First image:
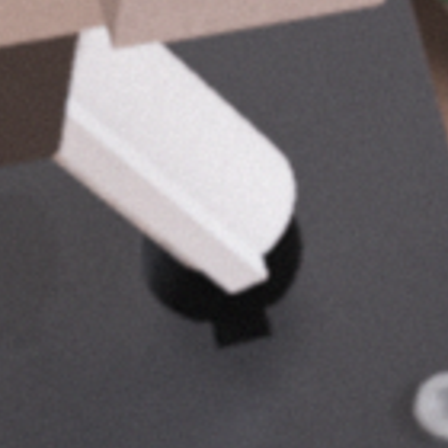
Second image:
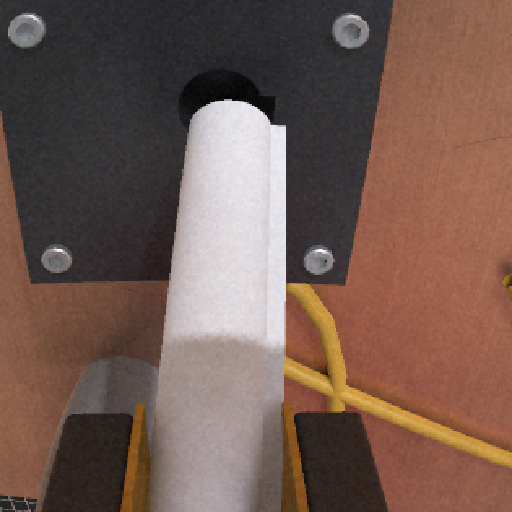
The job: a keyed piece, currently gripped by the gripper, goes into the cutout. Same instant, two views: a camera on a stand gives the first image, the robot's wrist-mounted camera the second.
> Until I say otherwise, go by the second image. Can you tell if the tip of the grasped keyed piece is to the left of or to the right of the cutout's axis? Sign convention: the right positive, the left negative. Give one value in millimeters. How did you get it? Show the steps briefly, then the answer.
Leading end at (230, 131), cutout at (220, 108)
Gap along the axis ≈ 10.8 mm
Pushed straight in, it lands at (228, 104)
Its miss has a component of 8.4 px to the right
Scale that way ≈ 7.28 px/mm
Offset = 8.4 / 7.28 = 1.2 mm
Final answer: 1.2
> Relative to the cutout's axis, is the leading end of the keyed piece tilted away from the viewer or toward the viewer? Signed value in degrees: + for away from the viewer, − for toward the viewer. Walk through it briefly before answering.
If it were straight, the keyed piece would be seen about 21° from end-on
It's seen about 41° from end-on
Its tail end leans 41 - 21 = 20° away from the viewer, so its leading end points toward the viewer
Final answer: -20
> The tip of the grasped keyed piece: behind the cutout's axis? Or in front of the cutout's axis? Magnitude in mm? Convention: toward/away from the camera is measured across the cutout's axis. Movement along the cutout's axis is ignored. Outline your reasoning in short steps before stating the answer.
The second image: leading end at (230, 131), cutout at (220, 108)
The first image: leading end at (225, 202), cutout at (220, 250)
Let g be the gap along the axis, d the offset away from the second image's camera, and s the offset to the right in the second image
s ≈ 1.2 mm
In the second image it looks 3.0 mm out along the axis: 0.33 g + 0.94 d - 0.02 s = 3.0
In the first image it looks 3.3 mm out along the axis: 0.39 g - 0.17 d - 0.9 s = 3.3
Solving: g = 11.0 mm, d = -0.6 mm
Final answer: In front, 0.6 mm
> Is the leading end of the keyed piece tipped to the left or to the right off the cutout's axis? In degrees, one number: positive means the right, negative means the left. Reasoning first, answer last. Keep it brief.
Leading end at (230, 131)
30 mm back along its center line: (215, 333)
If it were straight, that would be at (238, 255)
The difference has a component of 27.5 px to the left
At about 10.86 px/mm, that's 27.5 / 10.86 = 2.5 mm
Its tail end leans asin(2.5 / 30) = 5° that way, so its leading end points to the right
Final answer: 5
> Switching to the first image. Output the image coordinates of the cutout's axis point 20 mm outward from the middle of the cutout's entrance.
(205, 136)
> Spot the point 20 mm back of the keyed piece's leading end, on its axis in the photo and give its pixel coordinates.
(103, 98)
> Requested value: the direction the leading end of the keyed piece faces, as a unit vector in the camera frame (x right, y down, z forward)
[0.25, 0.38, 0.89]
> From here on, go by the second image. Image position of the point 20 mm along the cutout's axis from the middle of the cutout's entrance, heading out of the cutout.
(222, 164)
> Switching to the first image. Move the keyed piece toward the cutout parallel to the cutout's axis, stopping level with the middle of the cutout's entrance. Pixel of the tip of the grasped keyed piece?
(233, 261)
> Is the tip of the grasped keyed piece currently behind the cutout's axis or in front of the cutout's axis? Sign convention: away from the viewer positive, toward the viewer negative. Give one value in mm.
-1.0
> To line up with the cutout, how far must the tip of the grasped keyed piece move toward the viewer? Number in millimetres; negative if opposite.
-1.0
